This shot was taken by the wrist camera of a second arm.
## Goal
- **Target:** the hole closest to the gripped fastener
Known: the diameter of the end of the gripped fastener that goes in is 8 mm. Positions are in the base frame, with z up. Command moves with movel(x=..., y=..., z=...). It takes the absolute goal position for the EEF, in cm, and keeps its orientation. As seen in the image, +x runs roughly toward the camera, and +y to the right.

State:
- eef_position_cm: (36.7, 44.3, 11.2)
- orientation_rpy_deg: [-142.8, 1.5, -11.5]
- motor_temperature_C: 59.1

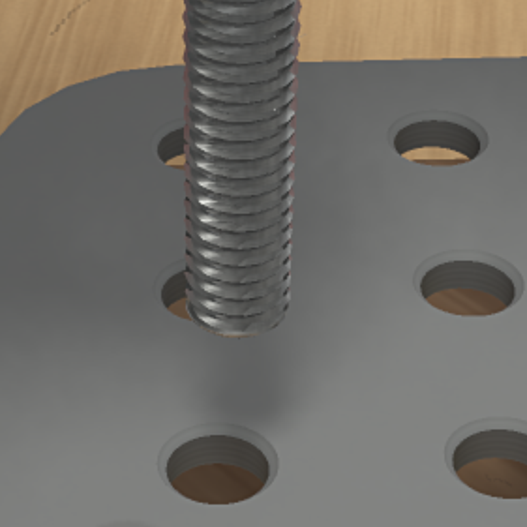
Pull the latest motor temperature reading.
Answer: 59.1 C
